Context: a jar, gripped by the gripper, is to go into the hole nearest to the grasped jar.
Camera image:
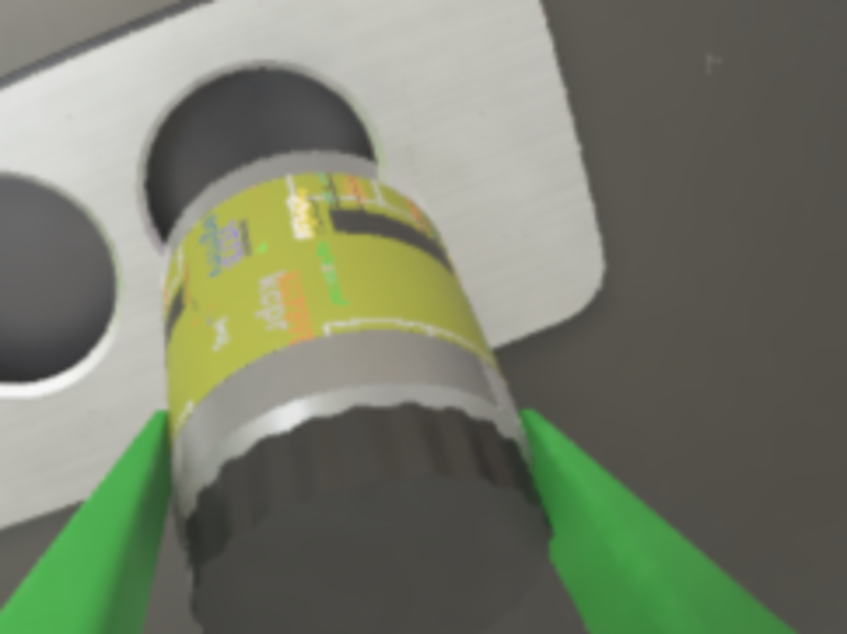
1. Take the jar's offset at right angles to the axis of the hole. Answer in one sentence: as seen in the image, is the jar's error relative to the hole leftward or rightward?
Its error is rightward.
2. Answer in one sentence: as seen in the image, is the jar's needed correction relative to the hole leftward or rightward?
Its needed correction is leftward.
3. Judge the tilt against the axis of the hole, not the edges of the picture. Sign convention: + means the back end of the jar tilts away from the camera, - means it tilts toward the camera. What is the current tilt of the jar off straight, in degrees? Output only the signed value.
+16.6
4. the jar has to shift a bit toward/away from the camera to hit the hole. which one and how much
toward, 4.7 mm
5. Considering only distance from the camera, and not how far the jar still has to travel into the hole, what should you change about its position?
Move it closer to the camera
